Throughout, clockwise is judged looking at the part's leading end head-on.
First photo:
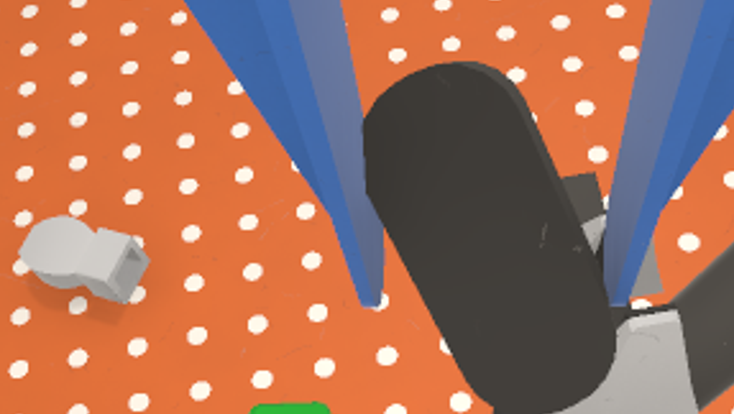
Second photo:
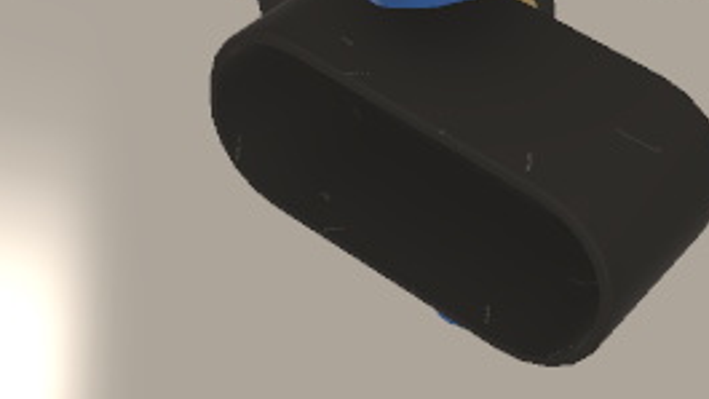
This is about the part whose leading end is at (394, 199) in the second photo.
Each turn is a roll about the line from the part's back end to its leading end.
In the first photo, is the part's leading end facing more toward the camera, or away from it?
away

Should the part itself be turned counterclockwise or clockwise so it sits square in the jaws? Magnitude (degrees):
counterclockwise, 26°
